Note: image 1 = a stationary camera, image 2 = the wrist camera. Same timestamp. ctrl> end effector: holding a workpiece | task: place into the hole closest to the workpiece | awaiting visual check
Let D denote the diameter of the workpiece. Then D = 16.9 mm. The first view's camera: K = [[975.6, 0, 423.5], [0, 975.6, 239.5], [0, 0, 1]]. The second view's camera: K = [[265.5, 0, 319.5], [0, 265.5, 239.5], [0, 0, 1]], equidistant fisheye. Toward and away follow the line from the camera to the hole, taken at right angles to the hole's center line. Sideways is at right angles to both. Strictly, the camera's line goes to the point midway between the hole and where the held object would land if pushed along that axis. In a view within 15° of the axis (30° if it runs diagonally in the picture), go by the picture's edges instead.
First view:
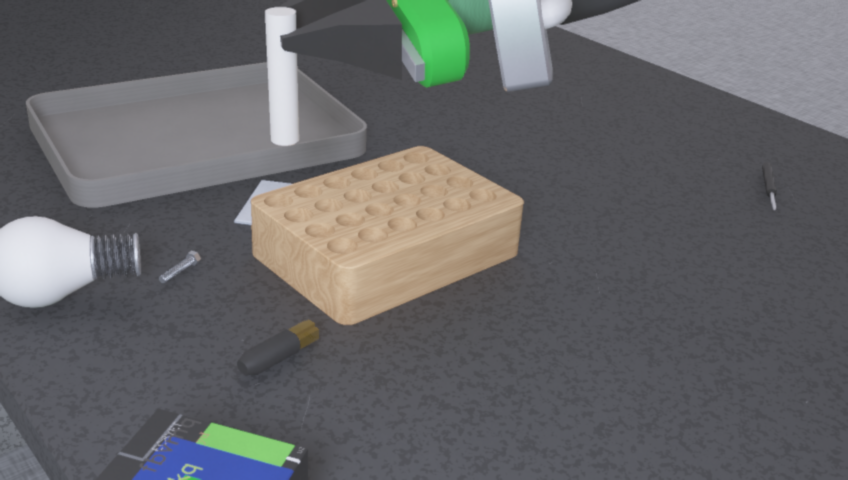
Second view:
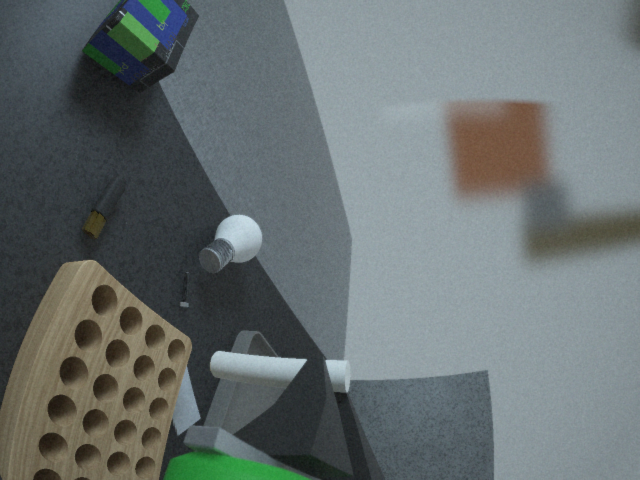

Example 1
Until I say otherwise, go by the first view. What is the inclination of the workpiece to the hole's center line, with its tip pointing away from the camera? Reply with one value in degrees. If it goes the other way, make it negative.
-1
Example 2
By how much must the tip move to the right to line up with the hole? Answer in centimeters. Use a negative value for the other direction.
-0.48
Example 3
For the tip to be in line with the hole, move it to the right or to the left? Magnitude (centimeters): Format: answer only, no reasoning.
0.48 cm left
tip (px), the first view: (285, 140)
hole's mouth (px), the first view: (278, 200)
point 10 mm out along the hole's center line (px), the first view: (278, 186)
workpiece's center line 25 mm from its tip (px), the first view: (283, 101)
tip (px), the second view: (217, 364)
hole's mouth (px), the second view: (176, 351)
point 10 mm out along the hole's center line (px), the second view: (186, 353)
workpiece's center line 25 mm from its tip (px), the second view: (252, 369)
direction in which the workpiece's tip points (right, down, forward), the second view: [-0.97, 0.08, 0.24]
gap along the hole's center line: 4.09 cm
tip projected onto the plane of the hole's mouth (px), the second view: (172, 354)
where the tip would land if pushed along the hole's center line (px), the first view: (286, 200)
